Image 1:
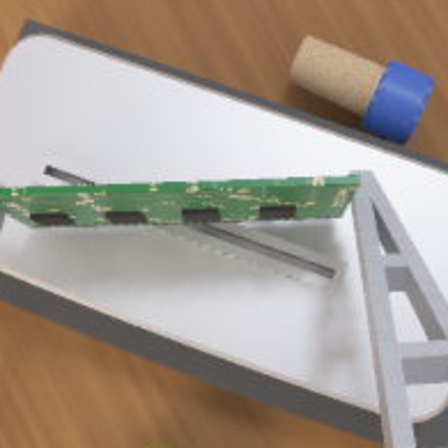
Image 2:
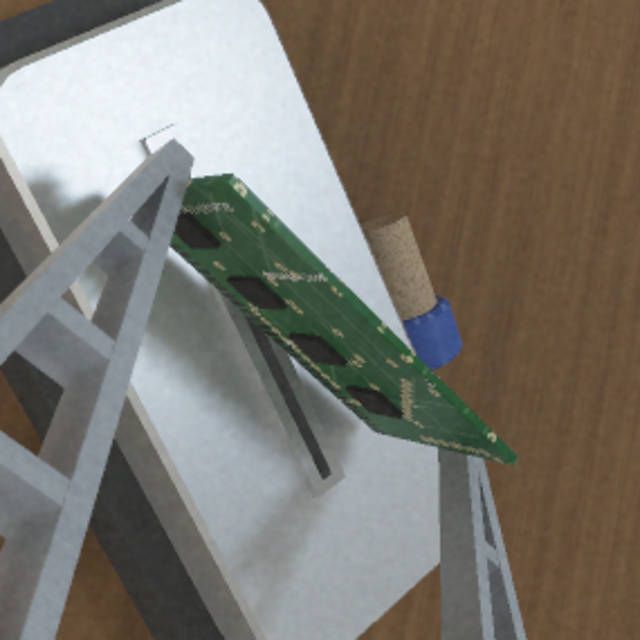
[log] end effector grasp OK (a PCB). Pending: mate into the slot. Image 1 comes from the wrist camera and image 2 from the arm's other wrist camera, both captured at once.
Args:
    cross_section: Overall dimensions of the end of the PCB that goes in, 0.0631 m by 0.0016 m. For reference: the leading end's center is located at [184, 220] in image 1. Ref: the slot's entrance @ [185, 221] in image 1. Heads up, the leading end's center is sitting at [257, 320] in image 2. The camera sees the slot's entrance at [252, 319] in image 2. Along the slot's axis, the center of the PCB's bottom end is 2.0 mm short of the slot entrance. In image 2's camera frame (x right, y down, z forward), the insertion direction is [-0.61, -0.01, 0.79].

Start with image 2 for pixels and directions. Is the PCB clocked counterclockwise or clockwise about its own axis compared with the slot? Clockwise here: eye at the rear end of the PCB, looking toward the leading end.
counterclockwise
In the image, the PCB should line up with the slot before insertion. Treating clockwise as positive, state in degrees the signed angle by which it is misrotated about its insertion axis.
-22°
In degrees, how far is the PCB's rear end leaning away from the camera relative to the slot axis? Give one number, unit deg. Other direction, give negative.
0
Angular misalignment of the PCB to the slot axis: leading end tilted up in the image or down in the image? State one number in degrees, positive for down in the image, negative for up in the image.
0
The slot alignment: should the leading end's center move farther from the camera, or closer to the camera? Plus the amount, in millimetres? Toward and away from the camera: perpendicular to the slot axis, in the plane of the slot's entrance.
0.1 mm farther
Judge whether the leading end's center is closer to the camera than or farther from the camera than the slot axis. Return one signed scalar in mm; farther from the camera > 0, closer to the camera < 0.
-0.1
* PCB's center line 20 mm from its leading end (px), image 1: [173, 203]
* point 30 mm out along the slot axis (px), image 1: [169, 195]
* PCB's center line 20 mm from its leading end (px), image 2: [323, 327]
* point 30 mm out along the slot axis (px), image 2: [354, 330]
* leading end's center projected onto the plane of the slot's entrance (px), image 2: [251, 319]
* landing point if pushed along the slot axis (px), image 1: [185, 222]
